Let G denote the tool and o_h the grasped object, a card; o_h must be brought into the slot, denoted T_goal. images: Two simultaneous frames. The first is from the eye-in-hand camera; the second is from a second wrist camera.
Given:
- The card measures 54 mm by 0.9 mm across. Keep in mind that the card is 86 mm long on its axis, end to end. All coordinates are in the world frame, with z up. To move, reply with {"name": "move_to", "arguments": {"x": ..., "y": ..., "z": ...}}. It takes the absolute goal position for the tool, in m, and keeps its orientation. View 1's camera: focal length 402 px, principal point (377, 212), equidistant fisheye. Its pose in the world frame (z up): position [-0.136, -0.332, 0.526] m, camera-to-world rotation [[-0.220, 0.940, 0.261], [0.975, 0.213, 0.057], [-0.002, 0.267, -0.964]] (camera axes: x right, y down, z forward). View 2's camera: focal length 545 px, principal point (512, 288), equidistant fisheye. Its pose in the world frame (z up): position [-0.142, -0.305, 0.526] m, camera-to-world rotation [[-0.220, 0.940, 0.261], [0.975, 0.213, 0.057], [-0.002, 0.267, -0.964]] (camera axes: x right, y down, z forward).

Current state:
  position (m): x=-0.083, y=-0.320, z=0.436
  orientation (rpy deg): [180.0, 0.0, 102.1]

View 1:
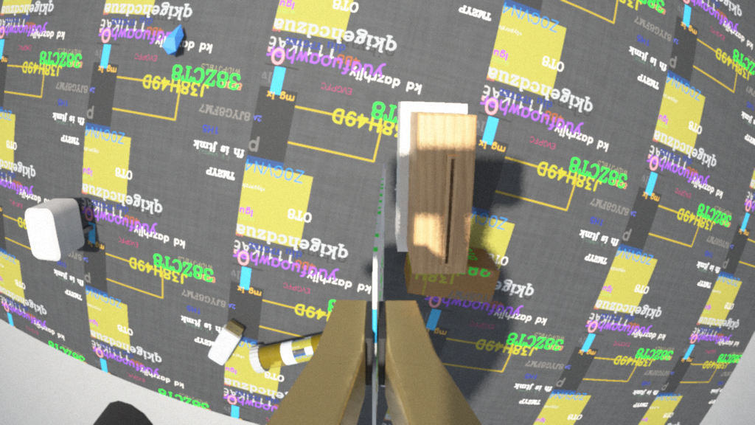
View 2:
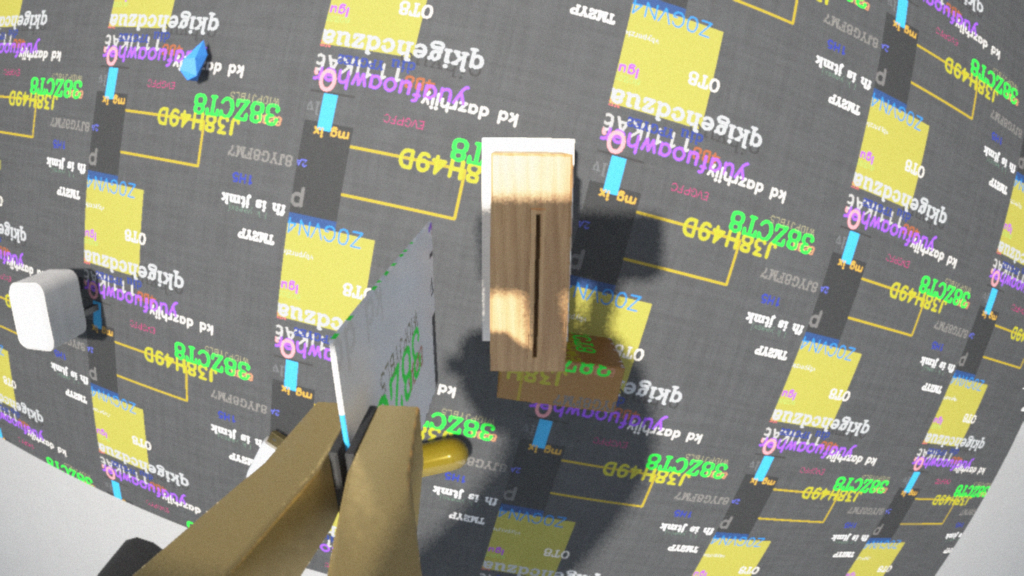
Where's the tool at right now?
x=-0.083, y=-0.320, z=0.436
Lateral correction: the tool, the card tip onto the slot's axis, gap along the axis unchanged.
{"name": "move_to", "arguments": {"x": -0.088, "y": -0.286, "z": 0.436}}
